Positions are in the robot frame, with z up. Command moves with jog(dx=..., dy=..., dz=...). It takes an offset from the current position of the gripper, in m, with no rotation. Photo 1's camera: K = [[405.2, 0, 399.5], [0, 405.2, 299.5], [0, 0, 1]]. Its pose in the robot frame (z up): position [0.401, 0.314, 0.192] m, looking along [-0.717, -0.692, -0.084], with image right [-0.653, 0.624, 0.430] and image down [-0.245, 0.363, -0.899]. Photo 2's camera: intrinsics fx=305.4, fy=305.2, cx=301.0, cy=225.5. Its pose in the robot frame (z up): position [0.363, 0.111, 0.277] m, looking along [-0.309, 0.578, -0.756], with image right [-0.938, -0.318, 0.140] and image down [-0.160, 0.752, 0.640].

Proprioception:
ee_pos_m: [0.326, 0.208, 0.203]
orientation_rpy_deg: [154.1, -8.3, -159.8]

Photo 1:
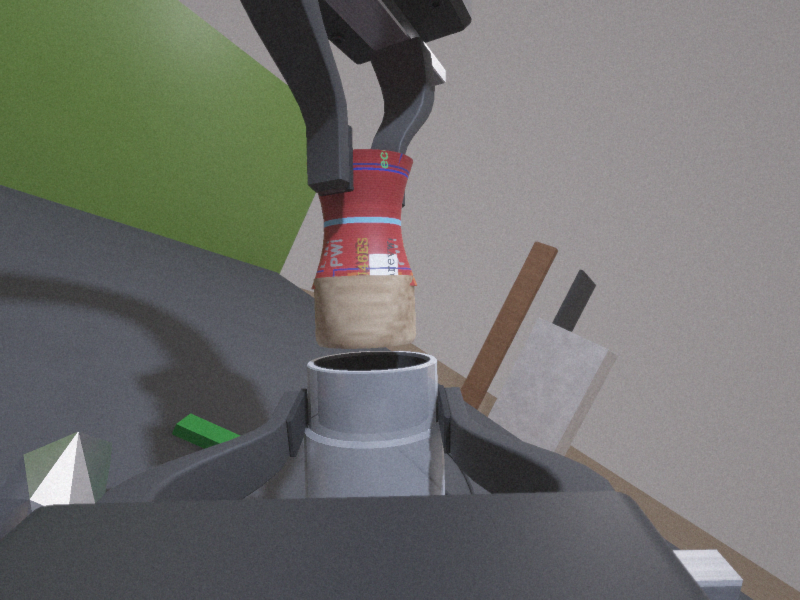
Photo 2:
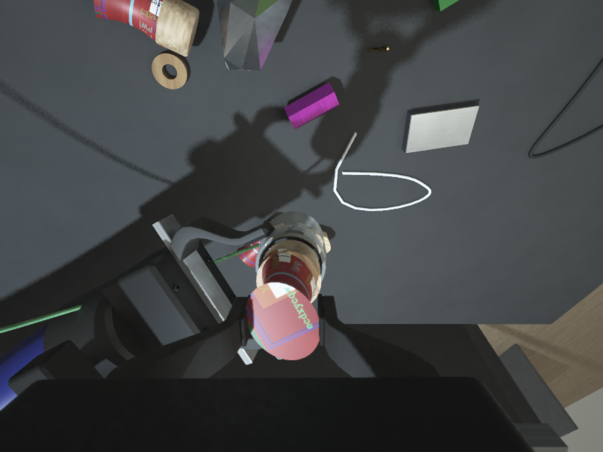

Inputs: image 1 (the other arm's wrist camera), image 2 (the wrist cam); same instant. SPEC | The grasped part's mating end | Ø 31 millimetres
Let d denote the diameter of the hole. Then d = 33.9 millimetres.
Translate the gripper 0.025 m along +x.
jog(dx=0.025, dy=0.000, dz=0.000)
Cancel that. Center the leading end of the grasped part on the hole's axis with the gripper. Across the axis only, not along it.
jog(dx=0.000, dy=0.002, dz=0.001)
